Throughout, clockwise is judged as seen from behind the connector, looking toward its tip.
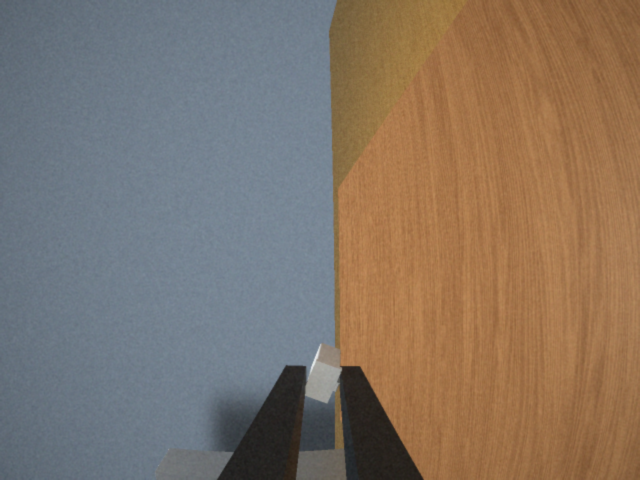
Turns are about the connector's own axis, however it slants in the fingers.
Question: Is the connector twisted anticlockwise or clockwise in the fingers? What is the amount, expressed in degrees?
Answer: 20° clockwise
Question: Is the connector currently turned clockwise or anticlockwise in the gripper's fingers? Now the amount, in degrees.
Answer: 20° clockwise
